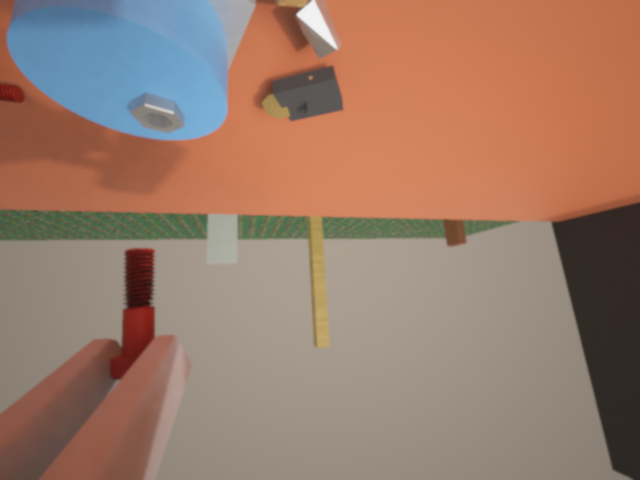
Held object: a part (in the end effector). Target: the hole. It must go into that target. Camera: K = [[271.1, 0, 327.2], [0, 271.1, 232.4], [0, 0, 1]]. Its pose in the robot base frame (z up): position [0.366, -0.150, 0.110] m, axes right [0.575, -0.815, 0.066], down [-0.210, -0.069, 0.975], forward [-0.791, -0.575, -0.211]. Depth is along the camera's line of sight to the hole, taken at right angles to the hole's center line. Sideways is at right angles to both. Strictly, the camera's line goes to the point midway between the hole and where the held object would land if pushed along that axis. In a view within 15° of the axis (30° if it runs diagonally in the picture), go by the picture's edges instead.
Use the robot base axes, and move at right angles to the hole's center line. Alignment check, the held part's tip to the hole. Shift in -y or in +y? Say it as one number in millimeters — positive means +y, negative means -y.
-2.4

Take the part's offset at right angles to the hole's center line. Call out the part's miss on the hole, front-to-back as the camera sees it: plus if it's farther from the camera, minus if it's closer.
-10.5 mm

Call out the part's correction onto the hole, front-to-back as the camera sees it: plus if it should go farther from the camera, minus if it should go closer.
+10.5 mm

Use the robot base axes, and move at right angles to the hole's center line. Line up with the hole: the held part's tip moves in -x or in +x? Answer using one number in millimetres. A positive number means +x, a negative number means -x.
-10.5

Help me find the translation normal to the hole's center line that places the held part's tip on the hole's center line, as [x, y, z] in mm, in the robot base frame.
[-10.5, -2.4, 0.0]

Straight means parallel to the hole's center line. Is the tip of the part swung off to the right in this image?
No.

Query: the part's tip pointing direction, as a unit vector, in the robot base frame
[-0.05, 0.05, -1.00]

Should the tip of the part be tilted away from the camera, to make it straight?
No

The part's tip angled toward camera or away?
away
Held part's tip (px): (140, 250)
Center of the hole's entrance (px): (158, 120)
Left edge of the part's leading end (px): (124, 250)
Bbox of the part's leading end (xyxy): [124, 247, 155, 252]
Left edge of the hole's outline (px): (143, 117)
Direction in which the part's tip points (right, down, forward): [-0.14, -0.97, 0.22]
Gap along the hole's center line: 51.4 mm
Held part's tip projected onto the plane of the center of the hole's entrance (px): (152, 102)
